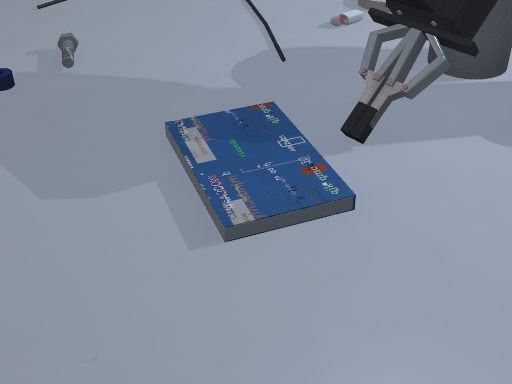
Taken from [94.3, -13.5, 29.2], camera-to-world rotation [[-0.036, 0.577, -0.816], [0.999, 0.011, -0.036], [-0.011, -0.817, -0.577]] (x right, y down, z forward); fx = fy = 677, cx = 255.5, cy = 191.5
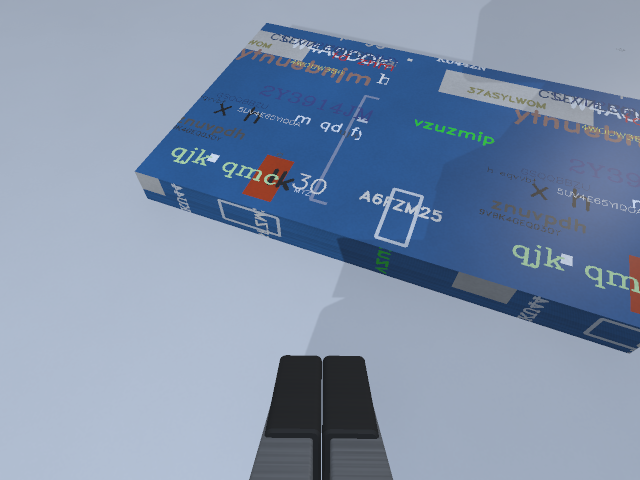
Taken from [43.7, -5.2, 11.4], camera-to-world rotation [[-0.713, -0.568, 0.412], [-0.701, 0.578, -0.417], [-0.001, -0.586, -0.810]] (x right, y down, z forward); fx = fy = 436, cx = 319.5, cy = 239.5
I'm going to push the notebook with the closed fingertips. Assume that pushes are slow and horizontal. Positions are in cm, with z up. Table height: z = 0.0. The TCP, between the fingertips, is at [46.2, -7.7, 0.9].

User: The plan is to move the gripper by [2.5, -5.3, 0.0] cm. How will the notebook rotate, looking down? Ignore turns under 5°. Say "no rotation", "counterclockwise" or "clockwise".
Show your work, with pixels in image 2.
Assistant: The push goes from [322, 377] to [383, 203].
In image 2, it goes mostly up.
The center of mass is at [403, 147]. Projected to the push's height, it's at [404, 143].
The push's line passes through the center of mass.
Pushing up, through the center of mass, slides it with almost no turn.
Answer: no rotation

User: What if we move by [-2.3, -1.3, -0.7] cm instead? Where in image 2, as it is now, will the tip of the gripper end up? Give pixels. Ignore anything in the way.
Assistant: [426, 415]
